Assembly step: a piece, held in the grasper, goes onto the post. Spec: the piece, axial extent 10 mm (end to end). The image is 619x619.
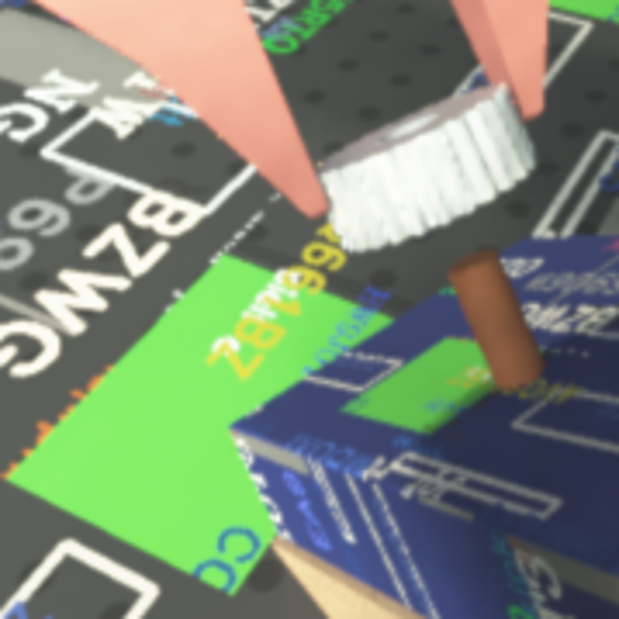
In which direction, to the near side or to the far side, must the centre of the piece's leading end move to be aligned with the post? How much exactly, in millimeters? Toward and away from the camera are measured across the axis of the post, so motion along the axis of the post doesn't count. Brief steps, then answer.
Leading end at (440,201), post at (471,260)
Gap along the axis ≈ 13.1 mm
Pushed straight on, it lands at (481,295)
Its miss has a component of 35.7 px to the near side
Scale that way ≈ 1.98 px/mm
Offset = 35.7 / 1.98 = 18.0 mm
Answer: Far side, 18.0 mm

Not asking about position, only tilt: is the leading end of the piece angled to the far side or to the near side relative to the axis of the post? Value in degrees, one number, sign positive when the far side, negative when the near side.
0
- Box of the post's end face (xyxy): [449, 249, 493, 271]
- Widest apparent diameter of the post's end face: 47 px
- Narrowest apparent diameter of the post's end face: 12 px
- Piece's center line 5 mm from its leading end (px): (424,164)
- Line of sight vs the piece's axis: 79°
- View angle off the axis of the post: 76°
